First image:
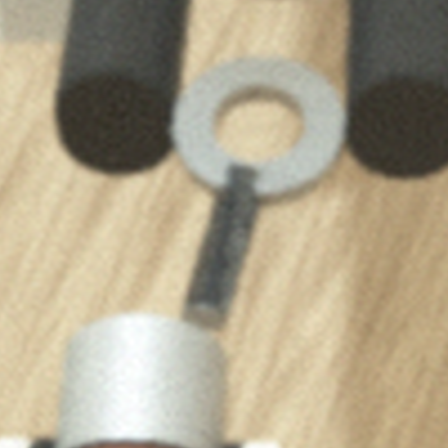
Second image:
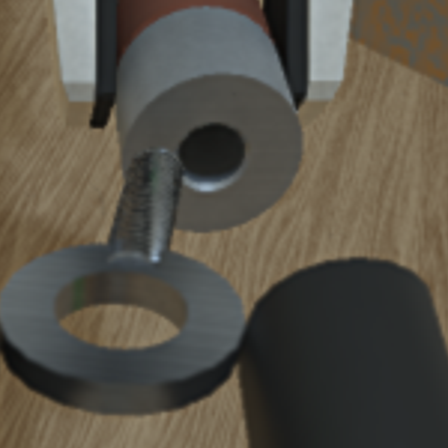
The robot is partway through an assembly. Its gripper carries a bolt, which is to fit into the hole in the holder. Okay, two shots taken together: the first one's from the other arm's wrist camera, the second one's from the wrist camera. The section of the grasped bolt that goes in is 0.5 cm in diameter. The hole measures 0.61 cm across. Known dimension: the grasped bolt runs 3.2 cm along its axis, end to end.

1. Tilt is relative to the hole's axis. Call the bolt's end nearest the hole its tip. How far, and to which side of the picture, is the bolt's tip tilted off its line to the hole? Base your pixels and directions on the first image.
11° to the left
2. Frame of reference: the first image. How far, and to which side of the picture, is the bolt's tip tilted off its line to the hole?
11° to the left
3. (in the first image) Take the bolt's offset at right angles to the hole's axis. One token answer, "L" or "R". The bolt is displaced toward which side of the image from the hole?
R
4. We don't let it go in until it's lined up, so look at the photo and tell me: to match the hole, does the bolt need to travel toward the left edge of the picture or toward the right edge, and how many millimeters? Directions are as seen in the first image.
Toward the left edge, 5.2 mm
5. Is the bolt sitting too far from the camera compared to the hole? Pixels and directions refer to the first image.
No
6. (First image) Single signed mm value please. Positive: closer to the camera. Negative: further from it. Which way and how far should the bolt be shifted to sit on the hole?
-1.5
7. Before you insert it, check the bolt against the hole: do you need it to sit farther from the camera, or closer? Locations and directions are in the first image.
Farther
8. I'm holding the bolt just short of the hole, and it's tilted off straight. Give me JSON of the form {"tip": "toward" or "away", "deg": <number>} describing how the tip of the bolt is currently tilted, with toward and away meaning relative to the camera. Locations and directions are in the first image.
{"tip": "away", "deg": 4}
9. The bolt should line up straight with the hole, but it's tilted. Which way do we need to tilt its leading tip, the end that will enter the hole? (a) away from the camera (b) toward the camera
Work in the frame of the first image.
b
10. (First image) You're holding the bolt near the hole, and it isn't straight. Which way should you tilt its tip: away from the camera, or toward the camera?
toward
